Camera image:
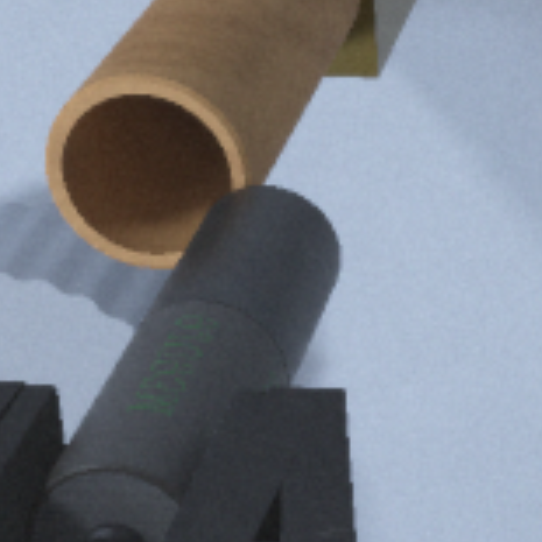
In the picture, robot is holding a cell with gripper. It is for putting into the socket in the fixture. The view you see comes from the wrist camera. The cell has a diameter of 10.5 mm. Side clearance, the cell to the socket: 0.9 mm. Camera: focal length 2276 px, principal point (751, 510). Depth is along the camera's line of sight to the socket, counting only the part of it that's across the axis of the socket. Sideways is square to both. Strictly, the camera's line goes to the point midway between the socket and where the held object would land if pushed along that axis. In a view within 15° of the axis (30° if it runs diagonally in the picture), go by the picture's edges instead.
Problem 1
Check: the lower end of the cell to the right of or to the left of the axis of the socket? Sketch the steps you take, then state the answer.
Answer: Tip at (270, 250), socket at (147, 175)
Gap along the axis ≈ 0.2 mm
Pushed straight in, it lands at (271, 249)
Its miss has a component of 144.7 px to the right
Scale that way ≈ 14.24 px/mm
Offset = 144.7 / 14.24 = 10.2 mm
So: right
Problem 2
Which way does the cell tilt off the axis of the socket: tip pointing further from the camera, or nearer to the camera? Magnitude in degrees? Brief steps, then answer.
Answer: If it were straight, the cell would be seen about 25° from end-on
It's seen about 25° from end-on
Its back end leans 25 - 25 = 0°
So: 0°
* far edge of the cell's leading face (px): (238, 302)
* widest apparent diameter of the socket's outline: 177 px
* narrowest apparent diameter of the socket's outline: 153 px
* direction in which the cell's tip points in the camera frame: [0.01, -0.48, 0.88]
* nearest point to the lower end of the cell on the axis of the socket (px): (146, 176)
